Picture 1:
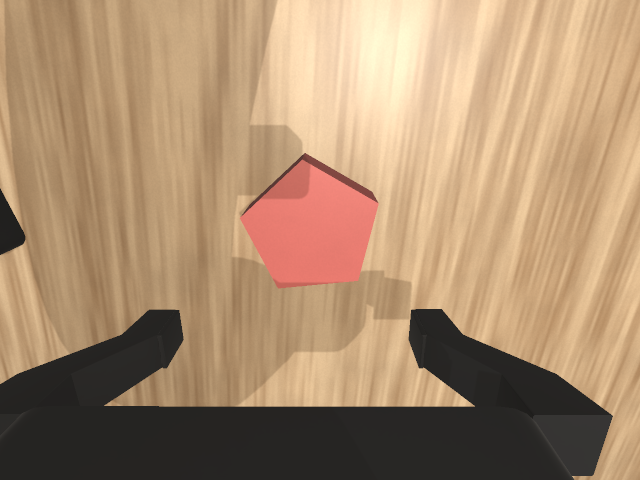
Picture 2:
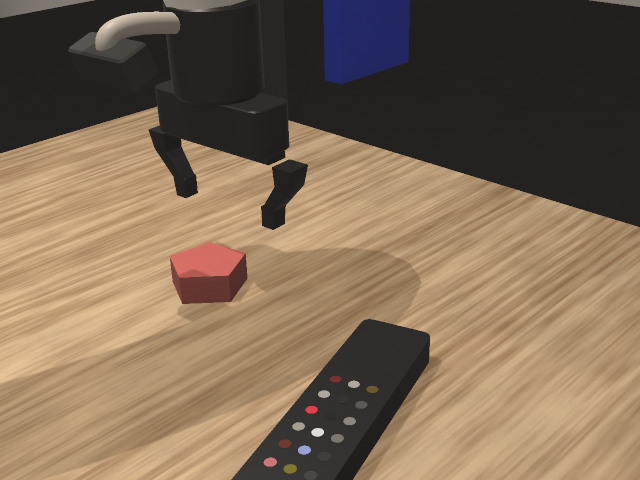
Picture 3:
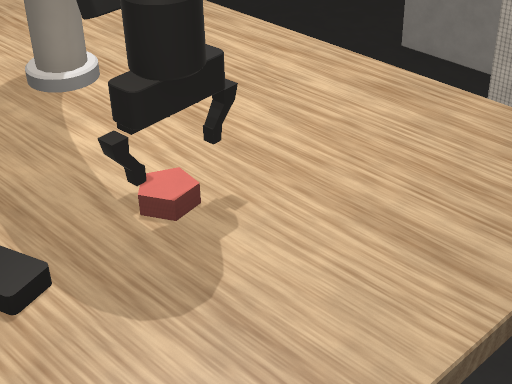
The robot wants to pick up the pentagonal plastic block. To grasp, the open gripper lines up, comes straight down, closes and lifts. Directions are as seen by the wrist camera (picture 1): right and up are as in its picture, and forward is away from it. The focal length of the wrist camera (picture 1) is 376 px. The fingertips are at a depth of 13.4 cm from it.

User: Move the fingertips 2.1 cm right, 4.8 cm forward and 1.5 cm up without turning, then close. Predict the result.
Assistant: A finger catches its edge, and pushes it aside.
